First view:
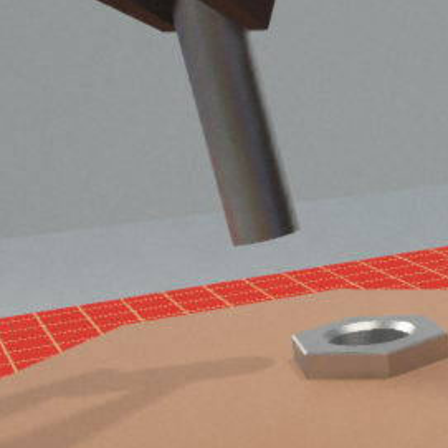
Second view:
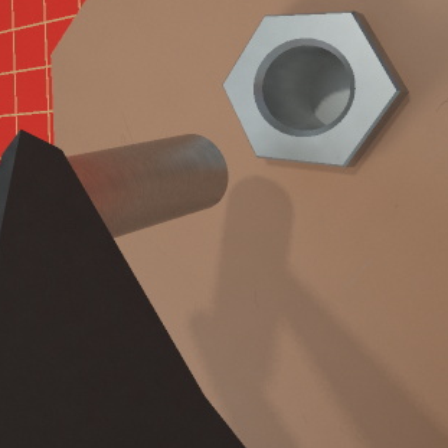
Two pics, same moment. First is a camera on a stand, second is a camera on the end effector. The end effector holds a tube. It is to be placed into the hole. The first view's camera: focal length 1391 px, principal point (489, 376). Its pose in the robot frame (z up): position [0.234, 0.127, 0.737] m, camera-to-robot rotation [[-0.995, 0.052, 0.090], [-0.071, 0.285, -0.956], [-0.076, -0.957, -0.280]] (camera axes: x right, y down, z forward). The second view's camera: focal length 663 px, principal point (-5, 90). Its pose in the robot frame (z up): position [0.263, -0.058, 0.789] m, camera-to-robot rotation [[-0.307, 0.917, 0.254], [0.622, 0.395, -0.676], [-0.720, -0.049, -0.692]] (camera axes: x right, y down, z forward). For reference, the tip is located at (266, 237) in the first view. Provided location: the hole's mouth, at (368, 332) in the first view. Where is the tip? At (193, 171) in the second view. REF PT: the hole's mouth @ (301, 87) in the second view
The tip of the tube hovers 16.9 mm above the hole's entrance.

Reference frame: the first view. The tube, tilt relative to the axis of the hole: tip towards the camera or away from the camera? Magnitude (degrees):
3° towards
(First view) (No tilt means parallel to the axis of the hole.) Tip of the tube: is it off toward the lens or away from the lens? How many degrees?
Toward the lens, 3°
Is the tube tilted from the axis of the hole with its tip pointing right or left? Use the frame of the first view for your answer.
Right
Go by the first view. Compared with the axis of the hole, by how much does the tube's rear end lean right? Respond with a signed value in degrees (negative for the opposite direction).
-8
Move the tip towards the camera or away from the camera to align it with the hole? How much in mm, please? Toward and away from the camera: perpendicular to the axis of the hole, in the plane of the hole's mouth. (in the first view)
6.4 mm towards
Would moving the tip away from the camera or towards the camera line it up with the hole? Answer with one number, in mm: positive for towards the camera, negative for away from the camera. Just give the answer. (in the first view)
6.4
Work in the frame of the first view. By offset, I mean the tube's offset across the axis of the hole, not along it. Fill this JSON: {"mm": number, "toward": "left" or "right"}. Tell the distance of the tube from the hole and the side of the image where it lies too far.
{"mm": 15.3, "toward": "left"}
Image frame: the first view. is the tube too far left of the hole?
yes
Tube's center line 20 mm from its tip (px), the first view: (236, 119)
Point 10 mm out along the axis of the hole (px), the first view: (362, 275)
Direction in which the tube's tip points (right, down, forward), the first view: [0.21, 0.95, 0.24]
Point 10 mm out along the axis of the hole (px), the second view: (275, 84)
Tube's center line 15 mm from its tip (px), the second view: (130, 187)
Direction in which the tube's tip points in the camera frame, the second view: [0.77, -0.07, 0.63]
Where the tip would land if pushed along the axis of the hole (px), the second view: (244, 168)
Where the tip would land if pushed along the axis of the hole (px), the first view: (278, 333)
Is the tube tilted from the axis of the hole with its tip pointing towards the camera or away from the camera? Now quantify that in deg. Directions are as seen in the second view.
5° towards
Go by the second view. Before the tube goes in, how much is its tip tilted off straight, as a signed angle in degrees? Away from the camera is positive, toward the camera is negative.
-5°
